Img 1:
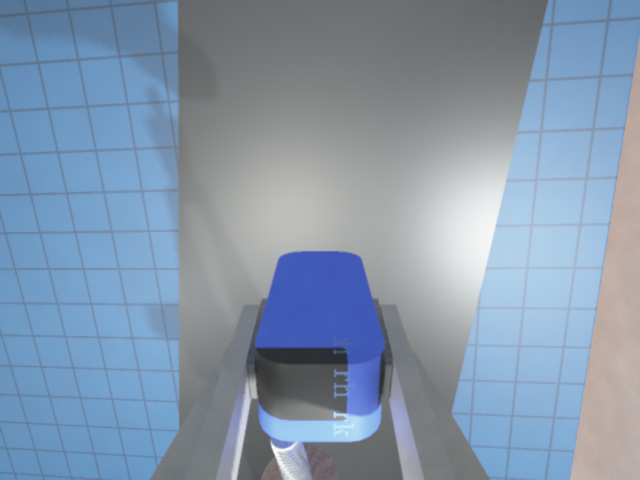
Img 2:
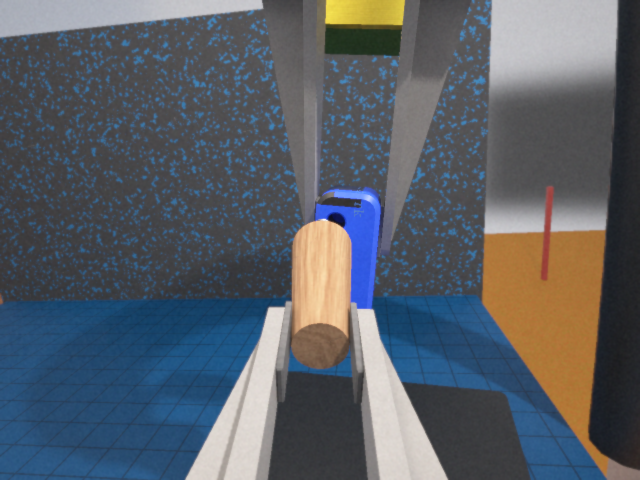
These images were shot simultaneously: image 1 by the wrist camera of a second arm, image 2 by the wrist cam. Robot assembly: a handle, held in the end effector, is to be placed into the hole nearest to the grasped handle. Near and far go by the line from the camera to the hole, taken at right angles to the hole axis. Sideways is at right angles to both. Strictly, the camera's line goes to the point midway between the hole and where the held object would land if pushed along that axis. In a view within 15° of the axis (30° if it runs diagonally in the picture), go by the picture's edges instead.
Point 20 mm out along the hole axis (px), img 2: (328, 234)
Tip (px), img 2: (322, 227)
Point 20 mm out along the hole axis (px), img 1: (301, 466)
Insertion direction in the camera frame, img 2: [0.17, -0.27, 0.95]

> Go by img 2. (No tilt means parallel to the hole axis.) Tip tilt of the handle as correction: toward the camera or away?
As correction, the tip should be tilted 4.0° away from the camera.
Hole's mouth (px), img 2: (335, 223)

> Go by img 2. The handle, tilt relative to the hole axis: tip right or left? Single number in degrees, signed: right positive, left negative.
-12.4

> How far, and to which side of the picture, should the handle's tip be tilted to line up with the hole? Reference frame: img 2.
12.4° to the right
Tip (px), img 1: (284, 435)
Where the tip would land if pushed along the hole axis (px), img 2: (326, 221)
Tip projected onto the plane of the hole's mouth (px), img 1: (283, 405)
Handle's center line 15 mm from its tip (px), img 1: (295, 471)
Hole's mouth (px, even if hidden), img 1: (300, 405)
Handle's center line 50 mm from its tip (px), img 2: (321, 292)

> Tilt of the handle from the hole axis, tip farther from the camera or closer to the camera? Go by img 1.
Closer
